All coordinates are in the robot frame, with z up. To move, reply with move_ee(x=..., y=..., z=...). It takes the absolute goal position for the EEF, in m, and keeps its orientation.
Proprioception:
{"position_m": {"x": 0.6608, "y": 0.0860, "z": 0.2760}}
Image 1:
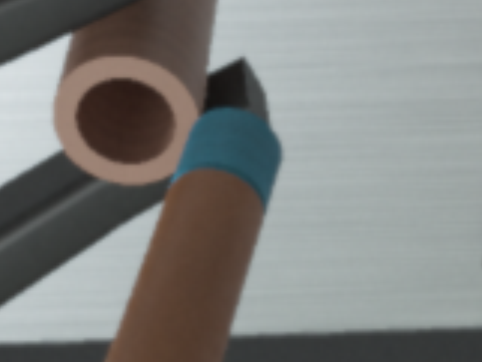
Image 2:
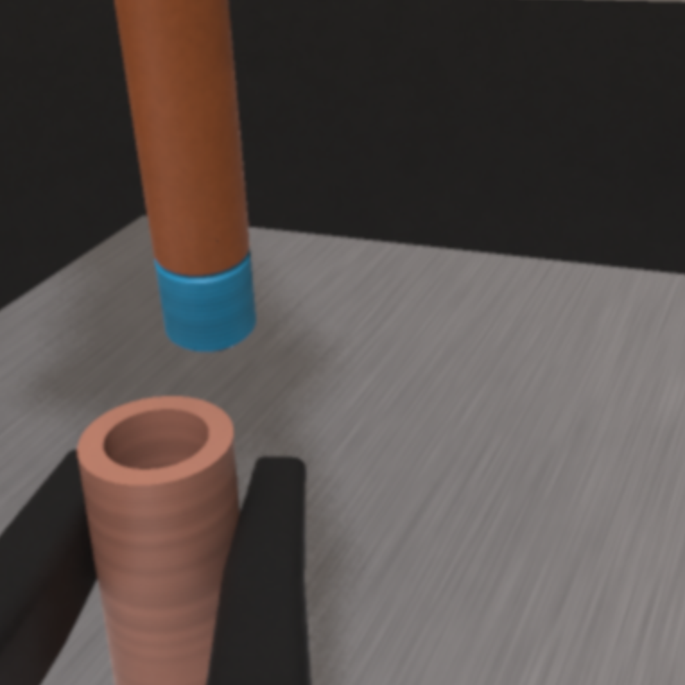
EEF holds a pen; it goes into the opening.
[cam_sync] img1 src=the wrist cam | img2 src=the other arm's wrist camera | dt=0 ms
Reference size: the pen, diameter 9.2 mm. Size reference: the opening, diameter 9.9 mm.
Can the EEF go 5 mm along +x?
move_ee(x=0.6658, y=0.0860, z=0.2760)
